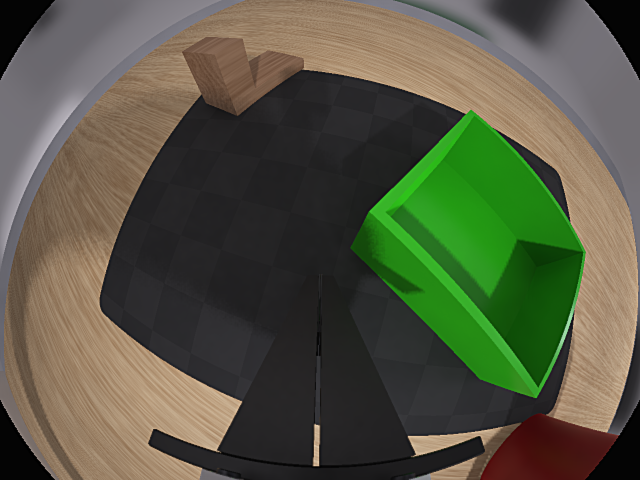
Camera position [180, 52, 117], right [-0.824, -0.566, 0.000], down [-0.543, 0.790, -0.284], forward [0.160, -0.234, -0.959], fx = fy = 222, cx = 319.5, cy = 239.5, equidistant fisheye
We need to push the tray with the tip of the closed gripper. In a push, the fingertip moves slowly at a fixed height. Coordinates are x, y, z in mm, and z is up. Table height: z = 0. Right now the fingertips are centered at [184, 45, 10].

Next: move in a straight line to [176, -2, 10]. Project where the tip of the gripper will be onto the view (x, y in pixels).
[384, 221]

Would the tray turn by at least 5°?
Yes
